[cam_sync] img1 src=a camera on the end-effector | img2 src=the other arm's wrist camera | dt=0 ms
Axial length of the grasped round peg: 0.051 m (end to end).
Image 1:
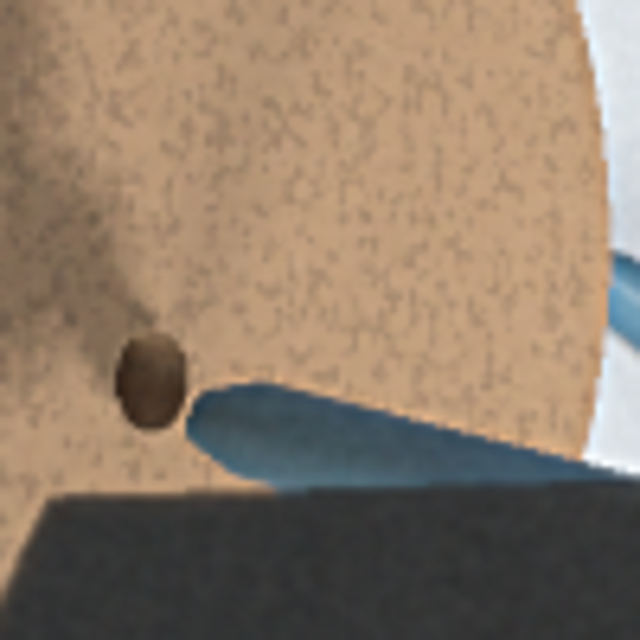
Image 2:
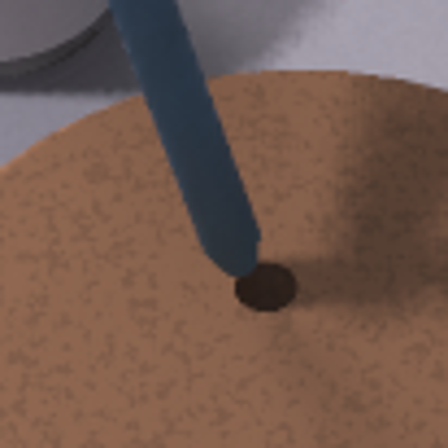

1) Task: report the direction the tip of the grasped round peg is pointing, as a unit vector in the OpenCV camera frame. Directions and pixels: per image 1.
[-0.91, -0.16, 0.39]
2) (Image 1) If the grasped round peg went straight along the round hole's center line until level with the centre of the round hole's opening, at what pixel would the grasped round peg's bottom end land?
(166, 418)
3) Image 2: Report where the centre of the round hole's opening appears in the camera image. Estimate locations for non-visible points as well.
(266, 287)
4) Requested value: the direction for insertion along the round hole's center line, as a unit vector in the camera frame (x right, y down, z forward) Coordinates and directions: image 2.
[-0.03, 0.54, 0.84]
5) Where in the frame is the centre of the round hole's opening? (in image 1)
(153, 380)
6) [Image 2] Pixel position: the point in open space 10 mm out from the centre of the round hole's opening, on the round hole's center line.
(265, 212)
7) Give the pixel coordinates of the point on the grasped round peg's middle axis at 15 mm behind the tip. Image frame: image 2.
(194, 142)
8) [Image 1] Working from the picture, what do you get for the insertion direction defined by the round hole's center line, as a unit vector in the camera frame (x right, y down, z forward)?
[-0.88, 0.09, 0.46]
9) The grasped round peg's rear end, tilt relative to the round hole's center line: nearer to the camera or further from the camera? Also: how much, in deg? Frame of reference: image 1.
6 degrees further
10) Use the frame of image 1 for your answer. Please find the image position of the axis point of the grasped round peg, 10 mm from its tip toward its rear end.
(359, 457)
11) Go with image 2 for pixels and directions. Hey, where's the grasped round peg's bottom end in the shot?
(240, 263)
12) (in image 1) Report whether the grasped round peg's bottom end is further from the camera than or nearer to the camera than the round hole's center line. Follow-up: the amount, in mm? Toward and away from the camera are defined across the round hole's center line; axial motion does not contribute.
1 mm further
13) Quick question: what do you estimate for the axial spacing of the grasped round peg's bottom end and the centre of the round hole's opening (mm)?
3
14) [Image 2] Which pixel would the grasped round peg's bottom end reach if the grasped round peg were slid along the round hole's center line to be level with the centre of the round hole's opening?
(240, 283)
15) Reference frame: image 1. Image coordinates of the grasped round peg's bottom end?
(205, 417)
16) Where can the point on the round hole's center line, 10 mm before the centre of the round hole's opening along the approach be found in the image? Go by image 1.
(298, 375)
